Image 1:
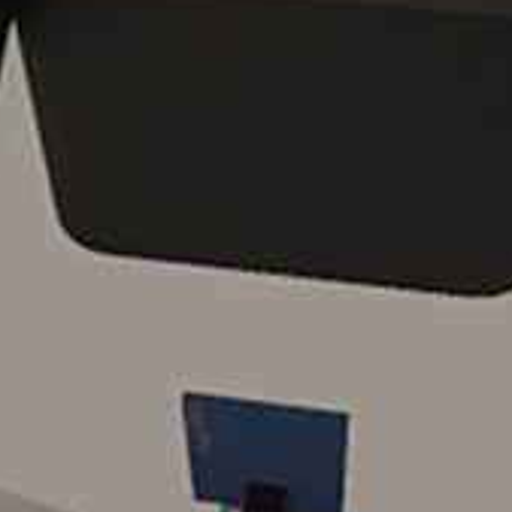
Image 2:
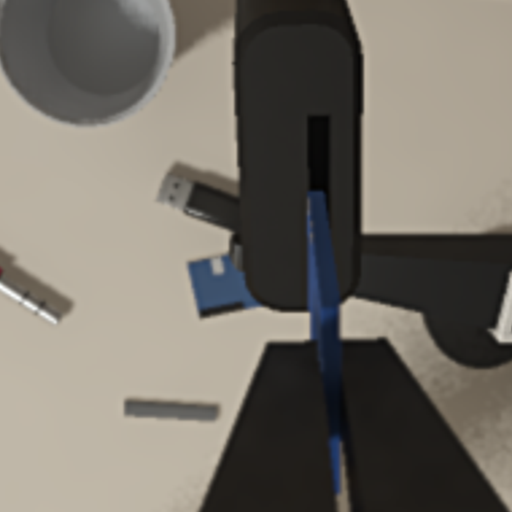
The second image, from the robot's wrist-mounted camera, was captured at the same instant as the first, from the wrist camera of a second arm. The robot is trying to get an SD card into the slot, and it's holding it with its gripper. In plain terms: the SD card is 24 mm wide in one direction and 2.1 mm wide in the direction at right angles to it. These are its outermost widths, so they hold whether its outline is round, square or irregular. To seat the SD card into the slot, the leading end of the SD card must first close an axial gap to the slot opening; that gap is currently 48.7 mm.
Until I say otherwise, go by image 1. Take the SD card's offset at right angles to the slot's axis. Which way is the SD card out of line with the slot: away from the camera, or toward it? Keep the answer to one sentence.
It is out of line away from the camera.

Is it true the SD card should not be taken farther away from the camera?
Yes

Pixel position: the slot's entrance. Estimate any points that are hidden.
[313, 231]

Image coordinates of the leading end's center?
[264, 407]

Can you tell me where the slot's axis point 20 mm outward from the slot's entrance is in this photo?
[311, 325]

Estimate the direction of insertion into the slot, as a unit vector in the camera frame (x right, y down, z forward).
[-0.03, -0.75, -0.67]

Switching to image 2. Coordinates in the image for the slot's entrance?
[320, 188]

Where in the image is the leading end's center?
[316, 276]

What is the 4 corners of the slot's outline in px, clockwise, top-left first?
[309, 117], [330, 116], [330, 253], [311, 254]

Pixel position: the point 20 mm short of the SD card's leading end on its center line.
[325, 351]

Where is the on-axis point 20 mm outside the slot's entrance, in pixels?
[327, 234]

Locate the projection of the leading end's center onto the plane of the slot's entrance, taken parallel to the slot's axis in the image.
[301, 151]

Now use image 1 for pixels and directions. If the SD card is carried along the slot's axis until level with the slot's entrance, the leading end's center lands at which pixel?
[257, 201]

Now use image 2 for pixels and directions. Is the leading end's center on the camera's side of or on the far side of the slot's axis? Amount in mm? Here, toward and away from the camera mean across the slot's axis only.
7.1 mm to the camera's side

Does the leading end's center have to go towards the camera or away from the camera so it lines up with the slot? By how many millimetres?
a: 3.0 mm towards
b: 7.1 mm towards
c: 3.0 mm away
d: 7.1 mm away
d

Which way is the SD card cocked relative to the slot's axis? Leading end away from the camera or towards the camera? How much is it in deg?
0.0 degrees
